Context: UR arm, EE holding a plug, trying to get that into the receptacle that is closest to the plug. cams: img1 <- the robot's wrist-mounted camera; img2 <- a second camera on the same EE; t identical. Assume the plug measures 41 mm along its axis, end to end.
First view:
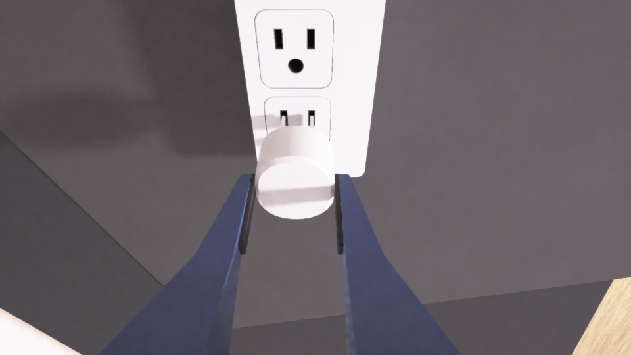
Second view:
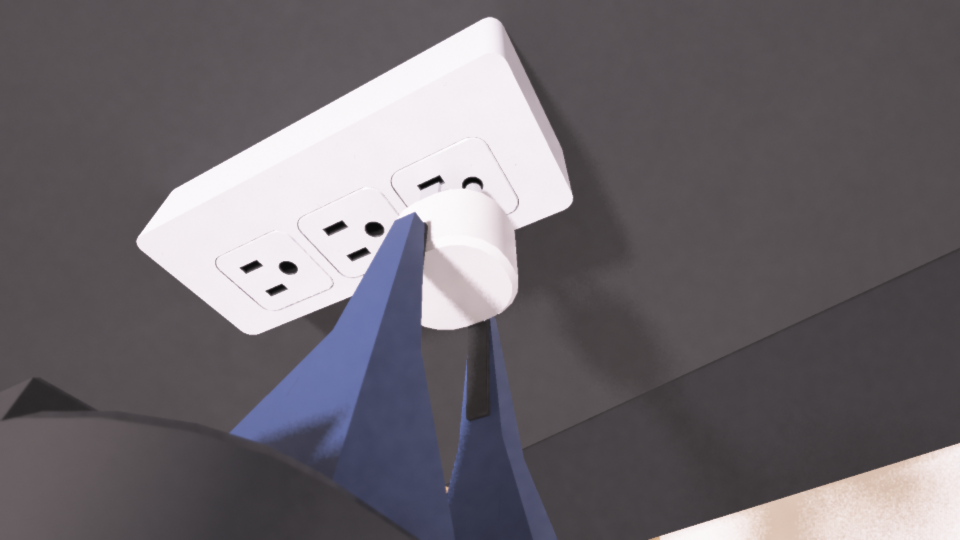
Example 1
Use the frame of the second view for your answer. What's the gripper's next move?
It's lined up and straight, so guide it straight in.
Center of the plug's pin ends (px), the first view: x=298, y=130
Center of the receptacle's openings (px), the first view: x=298, y=127
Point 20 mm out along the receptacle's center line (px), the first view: x=296, y=154
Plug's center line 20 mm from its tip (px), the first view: x=296, y=158
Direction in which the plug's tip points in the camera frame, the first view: [0.00, -0.67, 0.74]
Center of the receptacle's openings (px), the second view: x=455, y=193
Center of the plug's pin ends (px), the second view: x=456, y=196
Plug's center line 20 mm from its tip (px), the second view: x=453, y=237
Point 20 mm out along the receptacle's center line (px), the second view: x=453, y=233
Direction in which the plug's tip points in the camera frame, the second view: [0.00, -0.67, 0.74]
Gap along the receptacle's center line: 2 mm
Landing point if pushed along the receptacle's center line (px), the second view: x=456, y=192
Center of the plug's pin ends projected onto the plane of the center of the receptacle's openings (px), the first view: x=298, y=128
